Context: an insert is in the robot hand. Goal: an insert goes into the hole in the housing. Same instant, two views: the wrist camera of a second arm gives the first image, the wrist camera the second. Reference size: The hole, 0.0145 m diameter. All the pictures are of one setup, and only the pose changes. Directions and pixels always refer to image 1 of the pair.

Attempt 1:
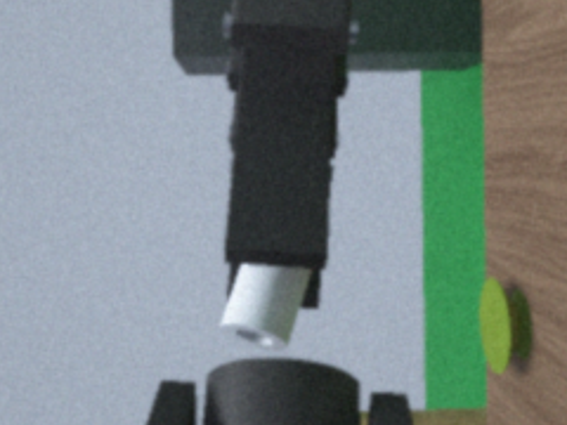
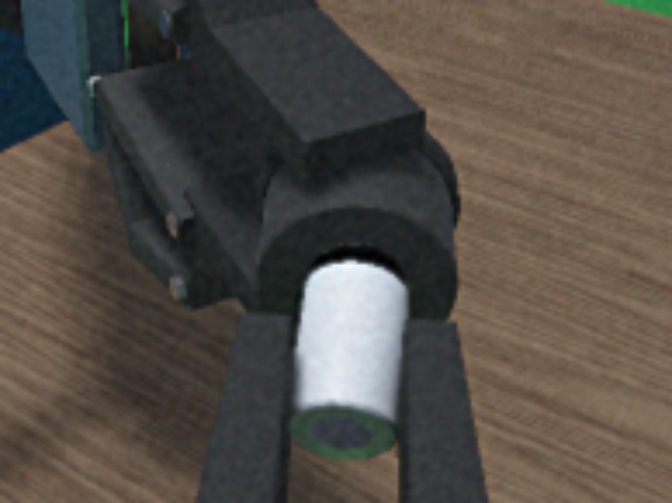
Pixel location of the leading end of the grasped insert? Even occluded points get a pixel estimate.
(253,337)

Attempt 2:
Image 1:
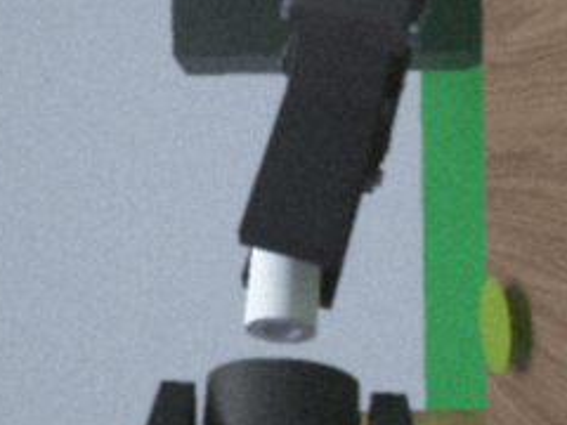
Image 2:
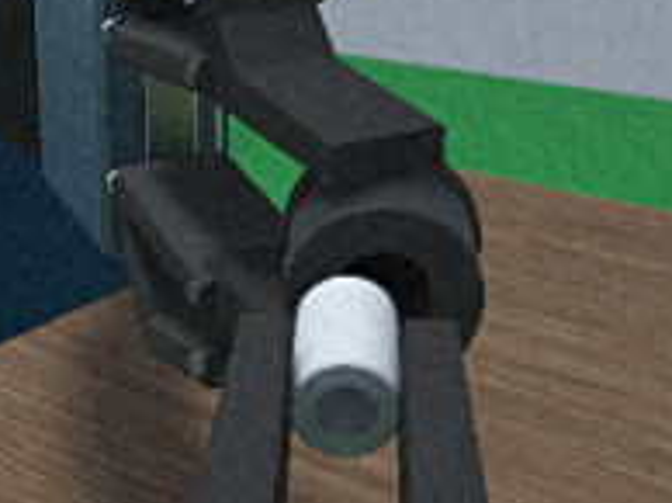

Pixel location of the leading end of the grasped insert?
(280,330)

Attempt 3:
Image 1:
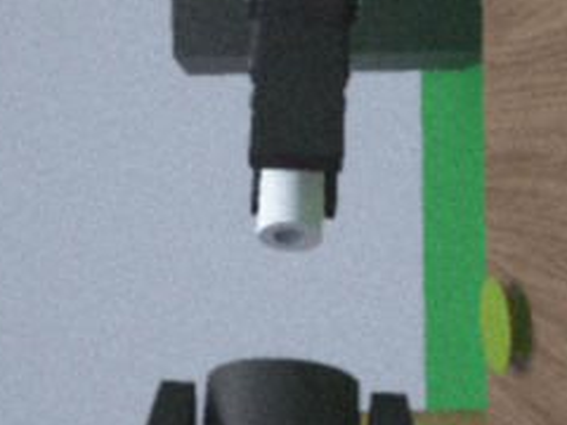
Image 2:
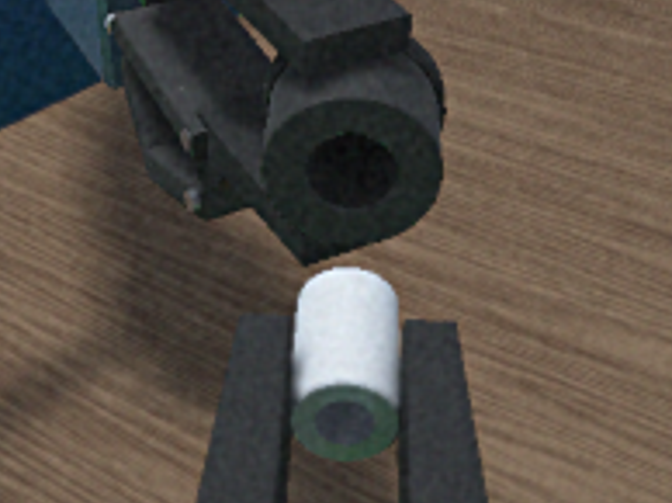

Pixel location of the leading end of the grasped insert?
(290,237)

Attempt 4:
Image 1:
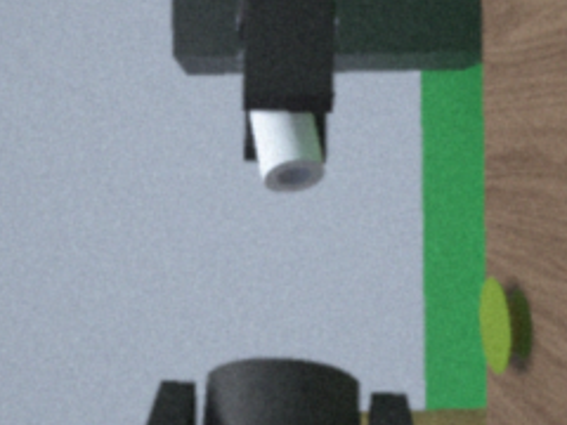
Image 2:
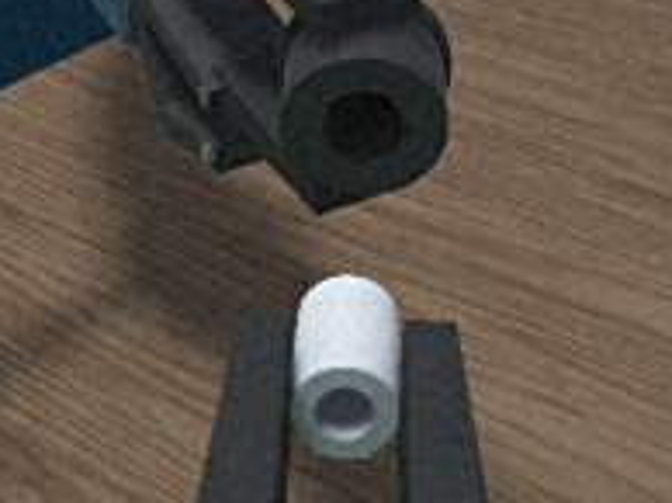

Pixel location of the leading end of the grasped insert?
(294,176)
